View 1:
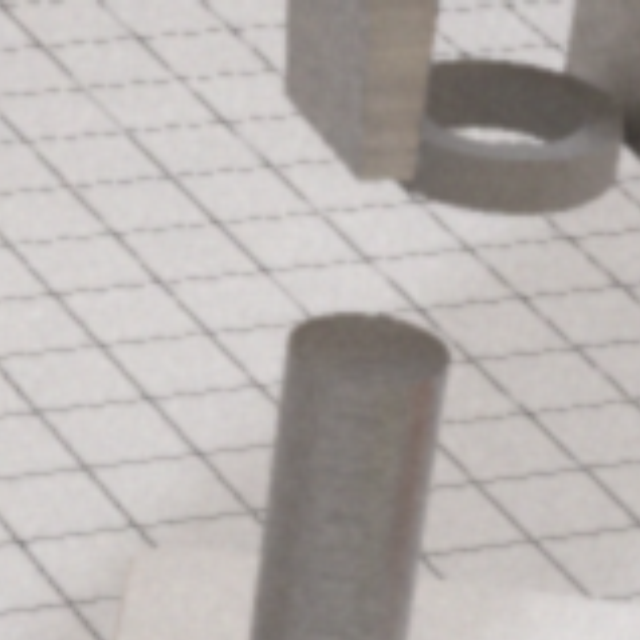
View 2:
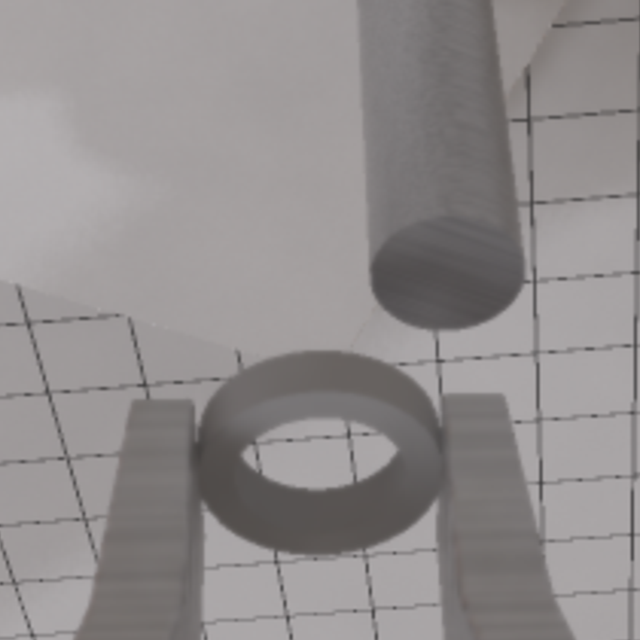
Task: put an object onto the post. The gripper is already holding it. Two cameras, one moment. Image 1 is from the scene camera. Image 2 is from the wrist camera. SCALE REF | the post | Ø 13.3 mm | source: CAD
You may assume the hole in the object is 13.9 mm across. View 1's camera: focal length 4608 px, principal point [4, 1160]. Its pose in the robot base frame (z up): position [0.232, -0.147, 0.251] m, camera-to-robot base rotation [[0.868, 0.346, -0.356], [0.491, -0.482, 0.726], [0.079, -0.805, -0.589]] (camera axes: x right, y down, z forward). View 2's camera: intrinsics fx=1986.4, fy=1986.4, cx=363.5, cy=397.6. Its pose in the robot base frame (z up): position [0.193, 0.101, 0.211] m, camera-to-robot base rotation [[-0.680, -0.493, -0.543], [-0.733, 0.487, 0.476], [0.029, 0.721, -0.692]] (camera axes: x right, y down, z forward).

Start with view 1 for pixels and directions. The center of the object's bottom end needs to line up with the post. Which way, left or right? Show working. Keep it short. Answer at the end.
Leading end at [493, 164], post at [368, 348]
Gap along the axis ≈ 13.1 mm
Pushed straight on, it lands at [471, 311]
Its miss has a component of 96.1 px right
Scale that way ≈ 12.24 px/mm
Offset = 96.1 / 12.24 = 7.9 mm
=> left
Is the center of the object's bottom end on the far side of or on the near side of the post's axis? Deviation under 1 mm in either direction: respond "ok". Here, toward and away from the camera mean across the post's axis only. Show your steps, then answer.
View 1: leading end at [493, 164], post at [368, 348]
View 2: leading end at [319, 433], post at [447, 275]
Let g be the gap along the axis, d the offset away from view 1's camera, and s the offset to the right in view 1
s ≈ 7.9 mm
In view 1 it looks 15.9 mm out along the axis: 0.9 g + 0.43 d = 15.9
In view 2 it looks -11.7 mm across the axis (right is positive): -0.51 d - 0.86 s = -11.7
Solving: g = 13.1 mm, d = 9.6 mm
=> far side
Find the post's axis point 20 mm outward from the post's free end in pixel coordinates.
[400, 118]
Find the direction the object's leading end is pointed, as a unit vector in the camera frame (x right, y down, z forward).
[-0.07, 0.80, 0.59]
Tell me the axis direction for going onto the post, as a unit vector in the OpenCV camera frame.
[-0.08, 0.80, 0.59]
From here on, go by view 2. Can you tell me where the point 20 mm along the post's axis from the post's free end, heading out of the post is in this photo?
[462, 448]
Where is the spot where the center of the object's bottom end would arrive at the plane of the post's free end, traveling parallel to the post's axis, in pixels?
[317, 322]
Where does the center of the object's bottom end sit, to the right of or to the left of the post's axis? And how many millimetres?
11.4 mm left
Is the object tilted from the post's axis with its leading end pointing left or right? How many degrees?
1° left
